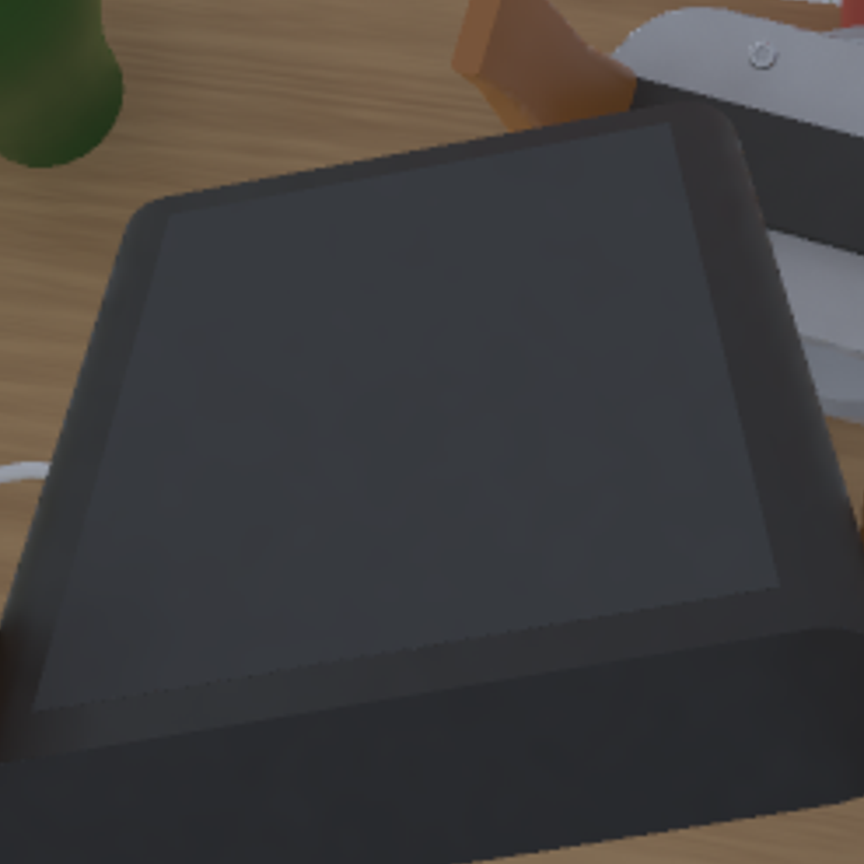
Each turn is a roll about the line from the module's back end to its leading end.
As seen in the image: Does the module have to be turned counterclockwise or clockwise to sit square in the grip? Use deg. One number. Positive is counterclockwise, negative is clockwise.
-11

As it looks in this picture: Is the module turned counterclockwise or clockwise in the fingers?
Counterclockwise

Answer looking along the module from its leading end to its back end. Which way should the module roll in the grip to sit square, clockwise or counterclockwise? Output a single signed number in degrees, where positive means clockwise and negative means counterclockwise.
-11

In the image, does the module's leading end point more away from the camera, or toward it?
Away
